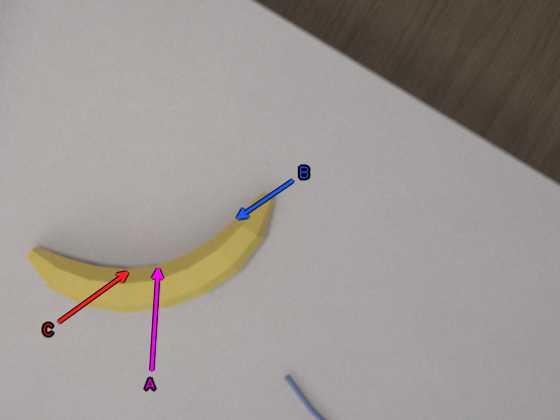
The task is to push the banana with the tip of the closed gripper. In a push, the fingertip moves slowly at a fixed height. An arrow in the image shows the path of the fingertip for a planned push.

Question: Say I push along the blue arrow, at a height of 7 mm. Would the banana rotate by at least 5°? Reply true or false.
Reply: false
